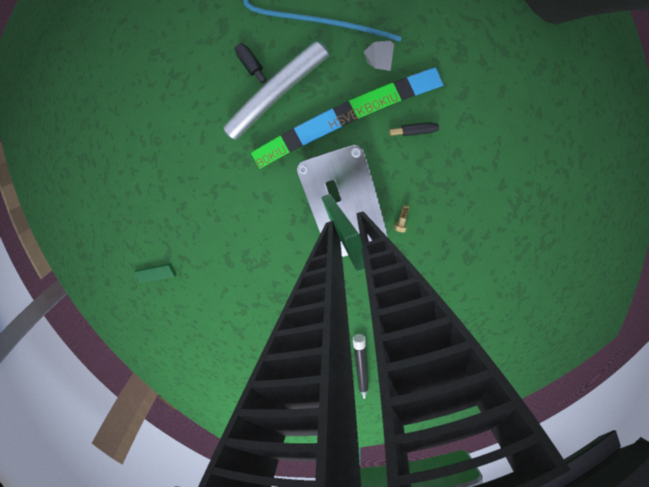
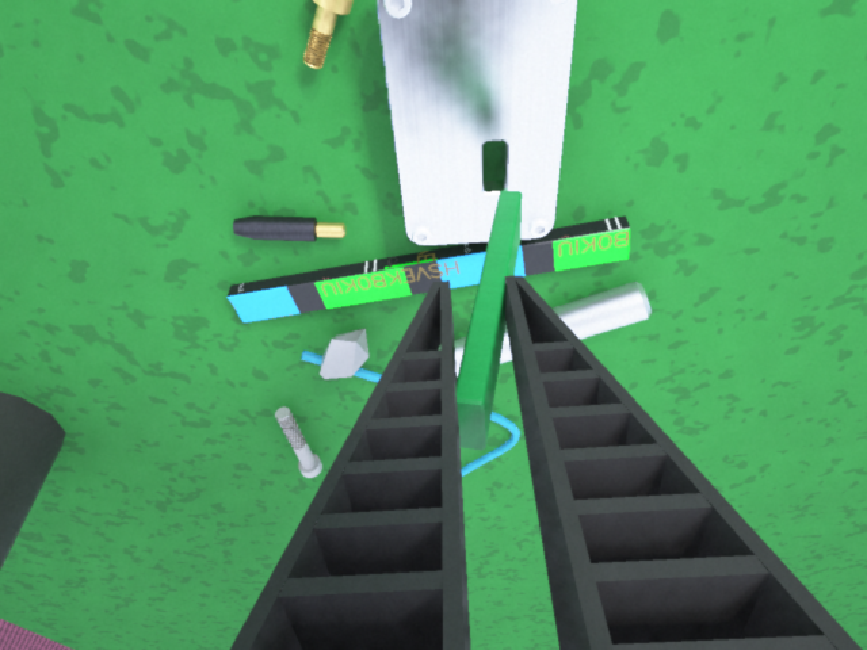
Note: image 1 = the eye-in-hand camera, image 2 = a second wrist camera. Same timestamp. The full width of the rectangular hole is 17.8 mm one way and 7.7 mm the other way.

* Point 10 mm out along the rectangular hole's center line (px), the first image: (332, 195)
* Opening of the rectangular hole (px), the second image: (494, 168)
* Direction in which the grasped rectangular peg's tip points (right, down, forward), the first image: [-0.15, -0.37, 0.92]
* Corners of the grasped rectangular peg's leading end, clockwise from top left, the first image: (321, 197), (329, 194), (336, 215), (329, 217)
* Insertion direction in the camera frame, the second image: [-0.02, -0.72, 0.69]
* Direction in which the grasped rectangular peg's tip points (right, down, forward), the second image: [0.20, -0.71, 0.68]
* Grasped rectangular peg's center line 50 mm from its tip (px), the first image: (346, 234)
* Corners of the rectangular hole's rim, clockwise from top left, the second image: (482, 143), (507, 141), (506, 191), (482, 193)
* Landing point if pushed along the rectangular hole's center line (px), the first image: (331, 194)
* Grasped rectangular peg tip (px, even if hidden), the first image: (329, 206)
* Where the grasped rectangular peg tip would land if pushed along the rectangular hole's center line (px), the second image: (500, 163)

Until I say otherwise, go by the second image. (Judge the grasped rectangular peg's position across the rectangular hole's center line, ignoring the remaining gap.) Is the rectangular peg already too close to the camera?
Yes

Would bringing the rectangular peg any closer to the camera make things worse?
Yes
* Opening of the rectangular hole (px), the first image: (333, 192)

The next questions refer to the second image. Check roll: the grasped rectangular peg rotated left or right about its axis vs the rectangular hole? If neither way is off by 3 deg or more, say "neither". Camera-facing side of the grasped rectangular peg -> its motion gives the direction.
neither
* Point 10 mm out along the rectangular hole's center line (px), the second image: (497, 185)
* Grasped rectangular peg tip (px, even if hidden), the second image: (510, 214)

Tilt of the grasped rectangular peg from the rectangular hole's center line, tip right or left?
Right

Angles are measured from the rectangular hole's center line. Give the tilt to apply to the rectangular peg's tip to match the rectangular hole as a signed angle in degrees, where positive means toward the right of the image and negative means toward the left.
-12°
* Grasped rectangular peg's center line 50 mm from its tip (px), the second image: (484, 347)

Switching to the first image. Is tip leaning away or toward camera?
away

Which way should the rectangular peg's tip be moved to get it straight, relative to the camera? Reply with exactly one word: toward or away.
toward
